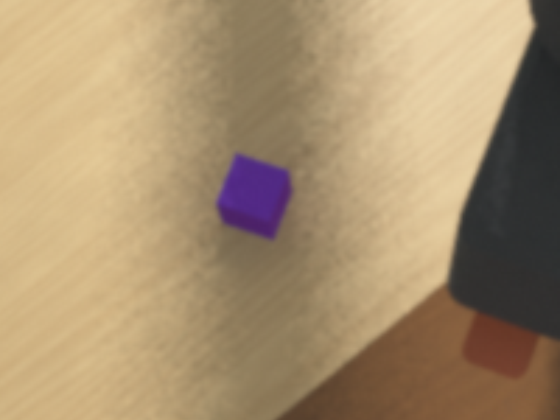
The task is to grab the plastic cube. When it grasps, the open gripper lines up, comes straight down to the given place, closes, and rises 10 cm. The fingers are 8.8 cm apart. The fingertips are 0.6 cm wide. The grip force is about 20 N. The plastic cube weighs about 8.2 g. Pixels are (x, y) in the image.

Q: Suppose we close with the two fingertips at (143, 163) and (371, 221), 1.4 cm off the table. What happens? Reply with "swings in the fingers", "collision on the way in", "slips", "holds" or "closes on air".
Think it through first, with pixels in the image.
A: Way in: clear.
The fingers overlap it by 0.6 cm from their tips.
Width at the pads: 2.0 cm
Once gripped, the pads press on it head-on.
Weight: about 8.2 g
Center of mass: (255, 197), 0.1 cm horizontally from the middle of where it's gripped
The pads can hold that.
Answer: holds
